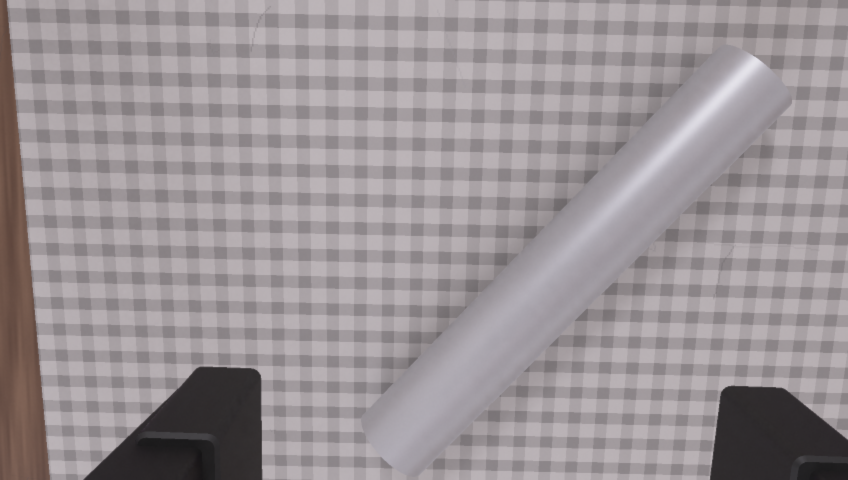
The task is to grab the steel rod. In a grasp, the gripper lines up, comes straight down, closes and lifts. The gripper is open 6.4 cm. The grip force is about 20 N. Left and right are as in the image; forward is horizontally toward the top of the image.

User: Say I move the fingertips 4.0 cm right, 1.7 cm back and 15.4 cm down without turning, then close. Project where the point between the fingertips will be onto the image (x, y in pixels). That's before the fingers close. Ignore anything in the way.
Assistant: (562, 281)

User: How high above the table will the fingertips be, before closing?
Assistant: 3.9 cm

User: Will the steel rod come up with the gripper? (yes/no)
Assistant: no

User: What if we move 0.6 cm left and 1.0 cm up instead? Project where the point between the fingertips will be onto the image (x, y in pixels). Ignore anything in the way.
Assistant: (450, 474)

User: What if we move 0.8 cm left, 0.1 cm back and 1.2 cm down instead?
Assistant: (430, 408)
